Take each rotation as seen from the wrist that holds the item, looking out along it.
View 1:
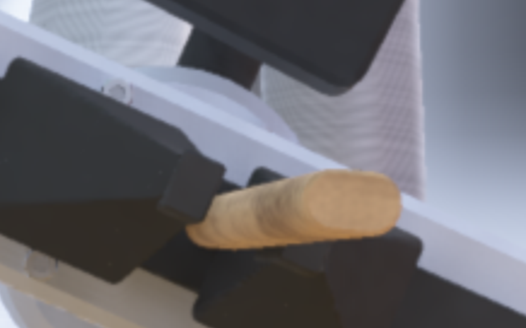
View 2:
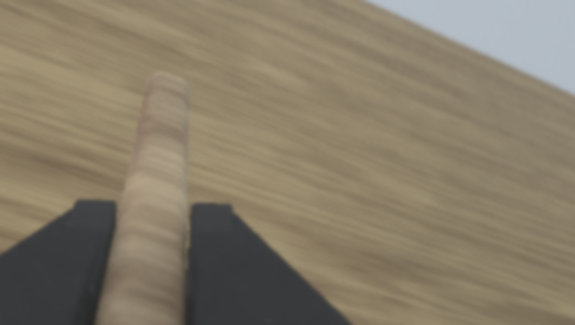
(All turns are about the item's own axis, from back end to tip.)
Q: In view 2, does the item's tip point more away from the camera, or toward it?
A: Away
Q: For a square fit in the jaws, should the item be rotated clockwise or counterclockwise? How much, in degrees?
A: 19.1° counterclockwise
